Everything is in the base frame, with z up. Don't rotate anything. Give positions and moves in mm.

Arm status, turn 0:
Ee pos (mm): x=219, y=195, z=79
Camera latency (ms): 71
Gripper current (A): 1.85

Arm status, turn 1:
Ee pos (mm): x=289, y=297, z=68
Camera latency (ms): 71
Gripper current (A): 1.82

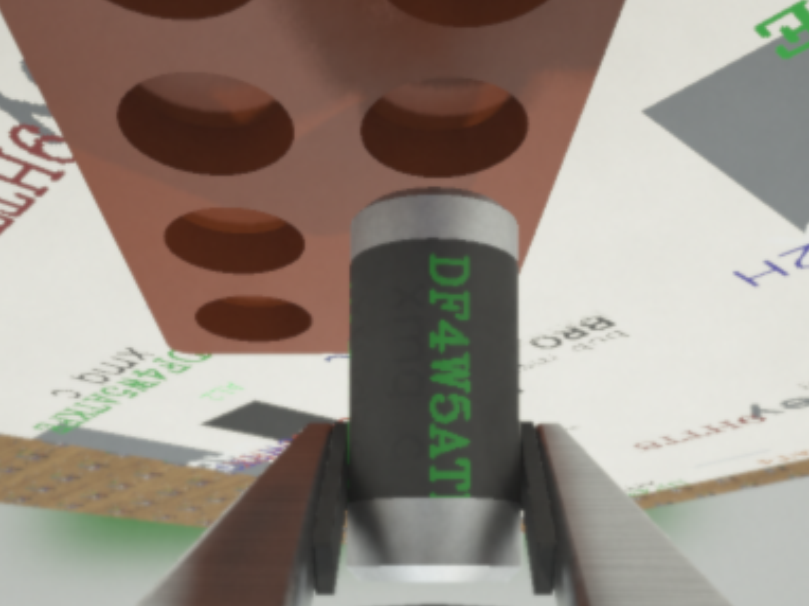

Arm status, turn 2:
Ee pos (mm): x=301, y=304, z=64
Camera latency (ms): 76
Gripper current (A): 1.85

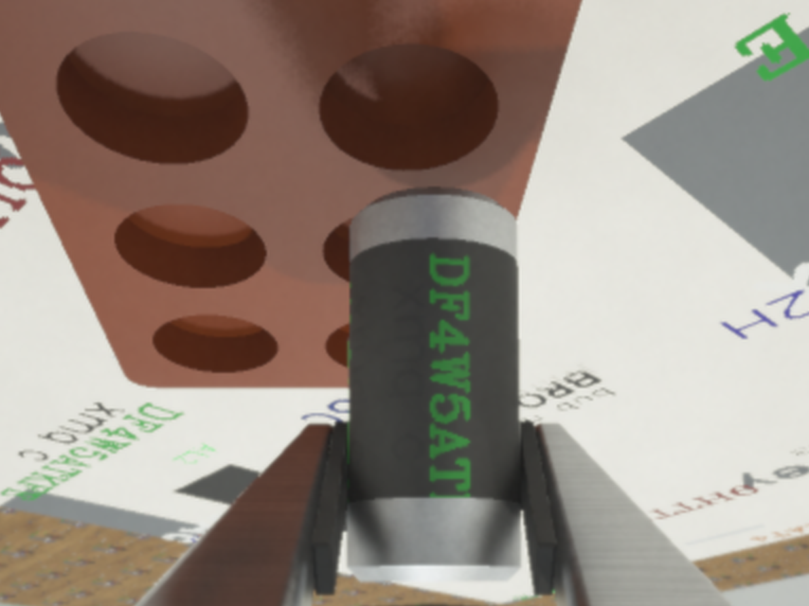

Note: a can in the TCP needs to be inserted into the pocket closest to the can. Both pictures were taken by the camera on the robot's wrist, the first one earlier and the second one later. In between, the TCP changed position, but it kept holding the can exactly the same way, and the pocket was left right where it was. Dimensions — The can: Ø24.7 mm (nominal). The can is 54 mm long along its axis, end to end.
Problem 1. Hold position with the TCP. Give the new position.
x=301, y=304, z=64
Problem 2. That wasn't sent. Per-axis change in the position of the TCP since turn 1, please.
x=12, y=7, z=-4
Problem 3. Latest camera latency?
76 ms
